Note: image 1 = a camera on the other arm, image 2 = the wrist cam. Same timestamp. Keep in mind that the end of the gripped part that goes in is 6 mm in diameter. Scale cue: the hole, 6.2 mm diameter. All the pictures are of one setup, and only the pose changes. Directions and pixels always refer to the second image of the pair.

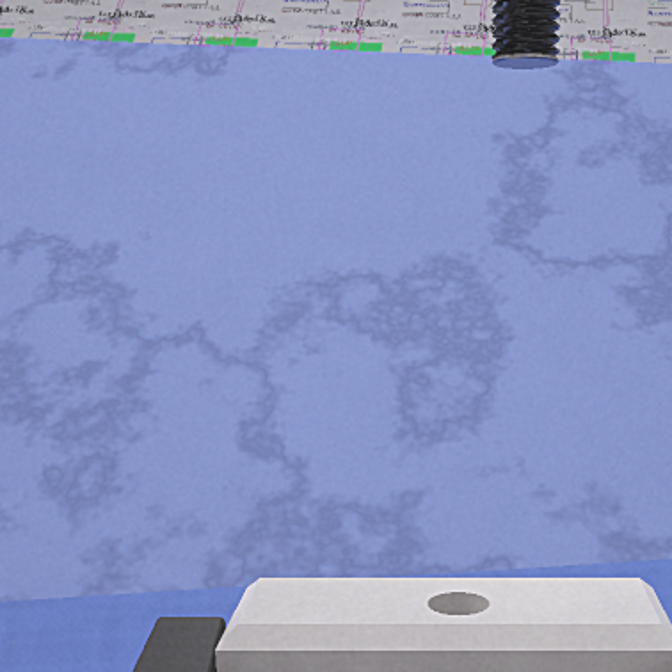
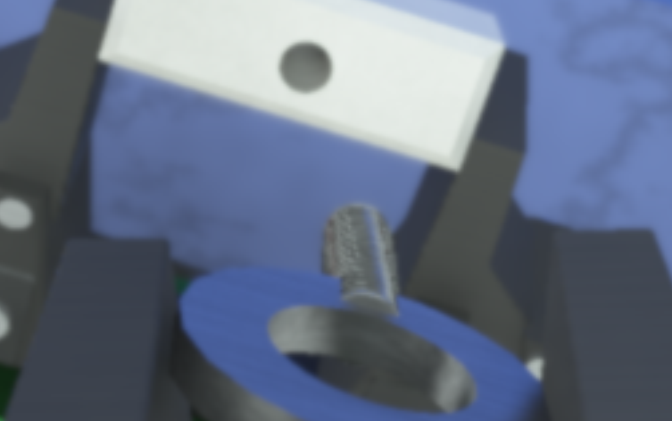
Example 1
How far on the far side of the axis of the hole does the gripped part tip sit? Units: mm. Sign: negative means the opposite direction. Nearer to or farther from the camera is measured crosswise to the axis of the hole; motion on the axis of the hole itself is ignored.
0.5

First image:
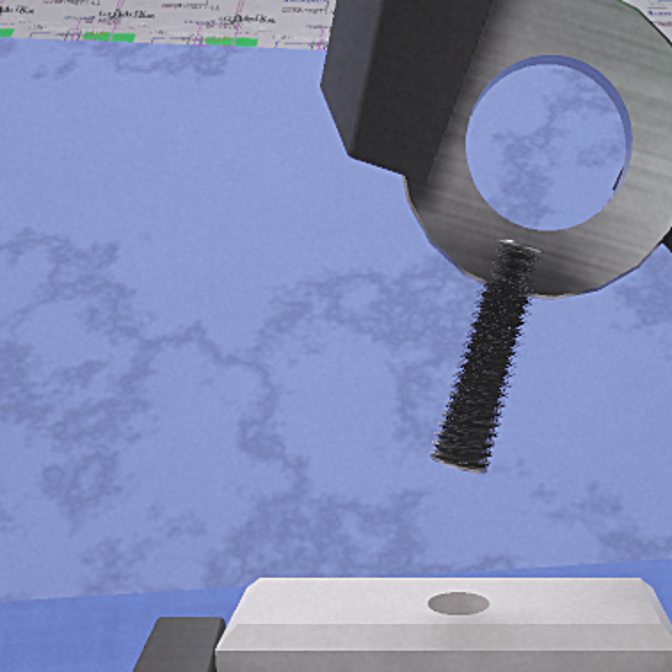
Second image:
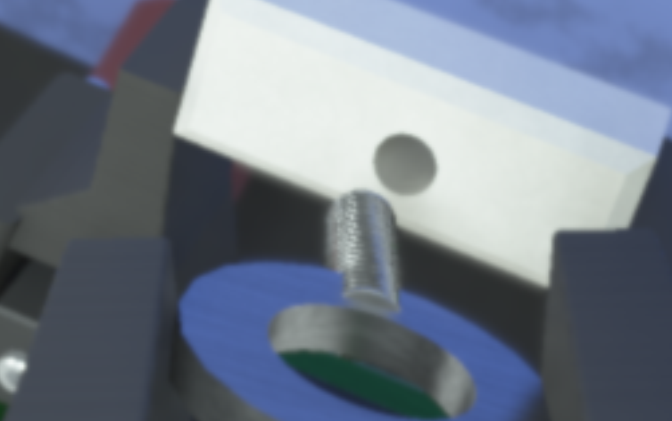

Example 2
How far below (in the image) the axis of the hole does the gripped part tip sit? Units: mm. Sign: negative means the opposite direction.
0.0

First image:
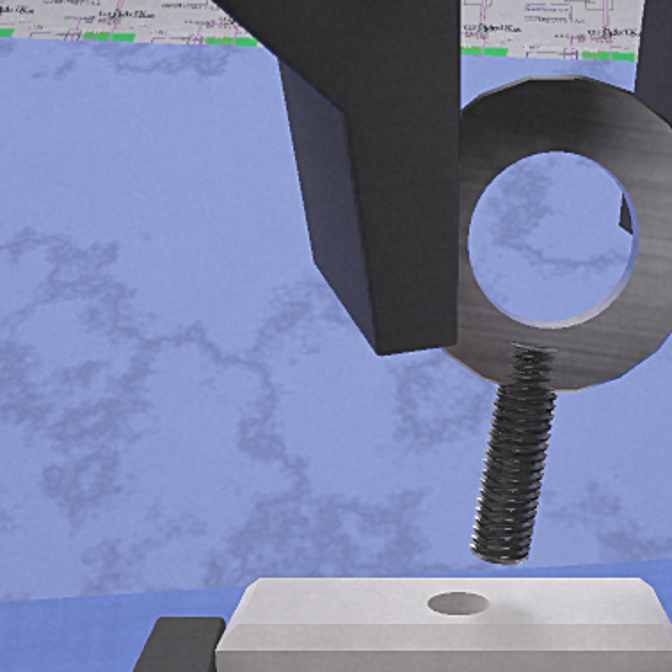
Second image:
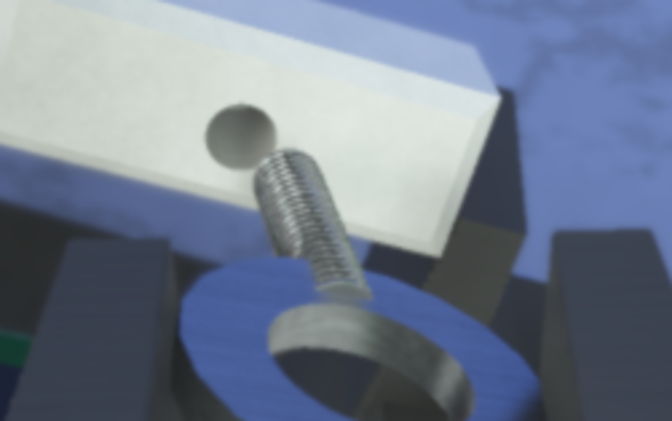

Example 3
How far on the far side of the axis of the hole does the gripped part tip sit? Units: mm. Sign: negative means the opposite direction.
1.9

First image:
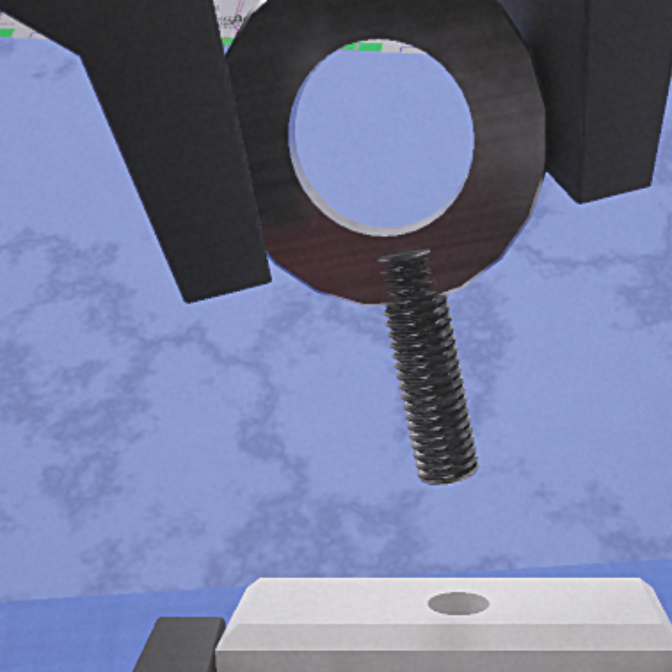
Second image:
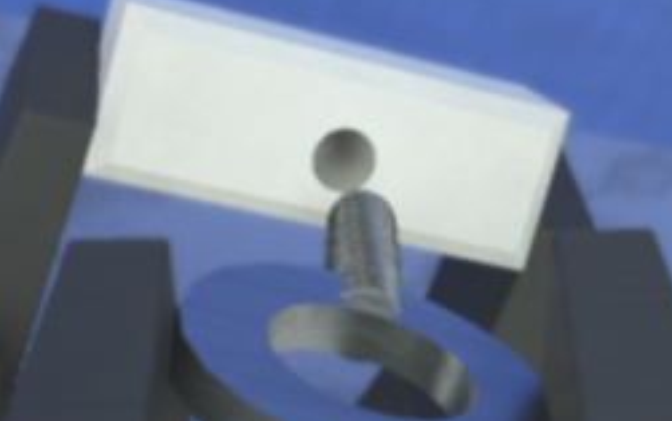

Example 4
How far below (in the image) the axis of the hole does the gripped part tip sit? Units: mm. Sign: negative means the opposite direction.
1.9
